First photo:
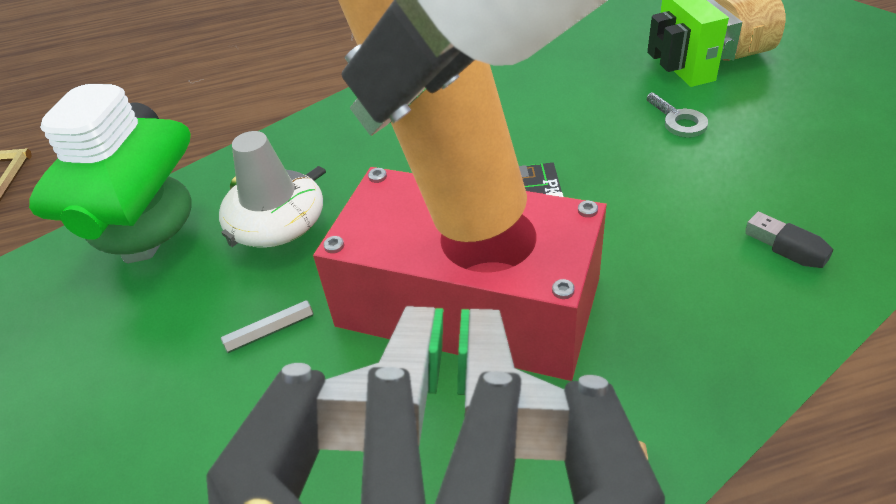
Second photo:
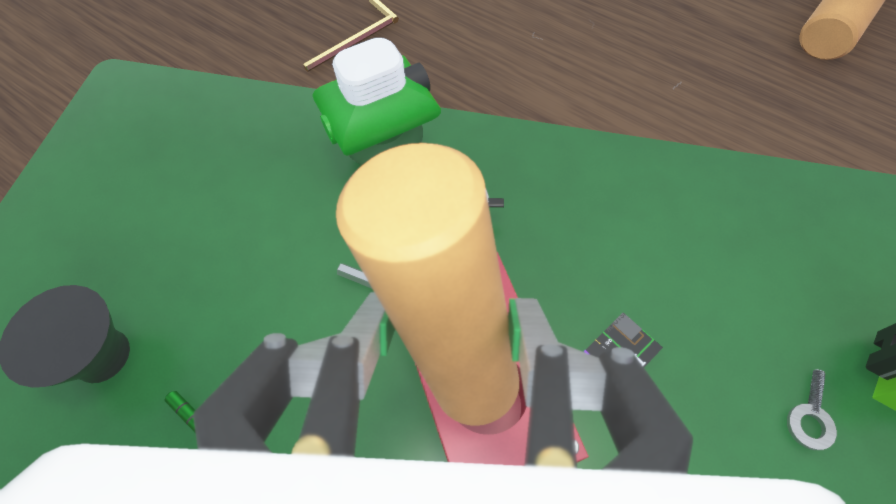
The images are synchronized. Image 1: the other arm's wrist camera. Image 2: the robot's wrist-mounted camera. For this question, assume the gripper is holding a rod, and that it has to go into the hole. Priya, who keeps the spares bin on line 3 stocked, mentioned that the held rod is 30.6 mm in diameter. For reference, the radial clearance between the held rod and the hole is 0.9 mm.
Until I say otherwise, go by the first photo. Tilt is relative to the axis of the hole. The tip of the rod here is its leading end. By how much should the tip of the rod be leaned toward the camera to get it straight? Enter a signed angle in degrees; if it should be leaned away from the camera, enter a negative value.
2°

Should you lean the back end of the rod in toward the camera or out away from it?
away

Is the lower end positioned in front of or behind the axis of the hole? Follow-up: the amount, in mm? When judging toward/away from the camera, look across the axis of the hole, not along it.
4 mm in front
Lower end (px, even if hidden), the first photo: (480, 209)
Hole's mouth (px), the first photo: (488, 237)
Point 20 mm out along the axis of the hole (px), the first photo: (485, 192)
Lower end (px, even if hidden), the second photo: (476, 384)
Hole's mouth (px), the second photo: (487, 391)
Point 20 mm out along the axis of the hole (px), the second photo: (489, 378)
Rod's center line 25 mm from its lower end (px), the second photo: (466, 356)
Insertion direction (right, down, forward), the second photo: [0.02, 0.45, 0.89]
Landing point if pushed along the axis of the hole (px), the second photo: (475, 394)
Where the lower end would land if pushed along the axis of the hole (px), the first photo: (483, 246)
